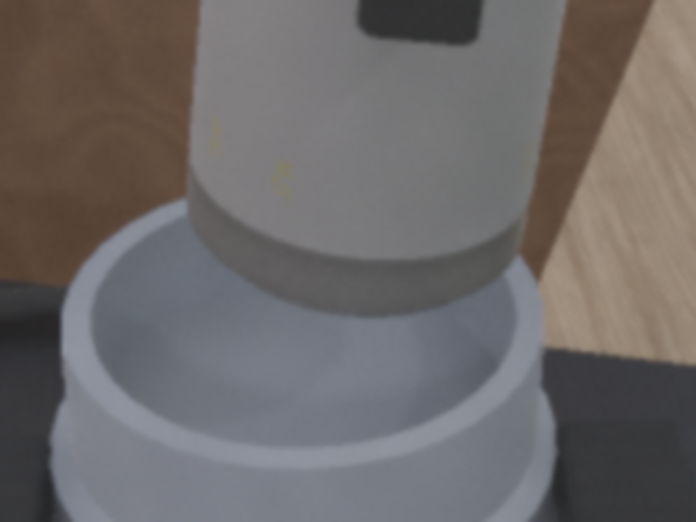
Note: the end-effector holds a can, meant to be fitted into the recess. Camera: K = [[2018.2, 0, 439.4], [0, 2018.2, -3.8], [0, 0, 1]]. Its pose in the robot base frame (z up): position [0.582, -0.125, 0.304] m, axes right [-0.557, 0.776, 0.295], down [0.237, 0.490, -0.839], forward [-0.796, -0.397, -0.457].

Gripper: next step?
Swing the can's rear end 6° to the left, pivoting on its leading end. Shift the can 3.5 mm to the left. Then push it straight in.
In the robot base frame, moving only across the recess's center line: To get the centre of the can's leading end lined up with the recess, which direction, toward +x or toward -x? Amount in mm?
1.9 mm +x
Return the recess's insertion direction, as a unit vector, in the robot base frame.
[-0.14, 0.23, -0.96]
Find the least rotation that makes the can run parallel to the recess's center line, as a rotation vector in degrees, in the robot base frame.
[5, 3, 0]
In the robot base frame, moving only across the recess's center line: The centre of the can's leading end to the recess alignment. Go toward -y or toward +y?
-y
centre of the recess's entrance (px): (304, 308)
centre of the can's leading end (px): (353, 232)
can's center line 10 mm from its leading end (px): (368, 114)
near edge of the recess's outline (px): (302, 448)
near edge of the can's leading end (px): (354, 317)
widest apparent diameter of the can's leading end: 280 px
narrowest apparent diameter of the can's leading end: 159 px
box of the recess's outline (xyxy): [90, 192, 516, 447]
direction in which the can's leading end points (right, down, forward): [-0.13, 0.88, 0.46]
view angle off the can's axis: 56°
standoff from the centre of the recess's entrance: 6.9 mm
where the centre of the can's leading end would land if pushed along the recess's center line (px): (352, 309)
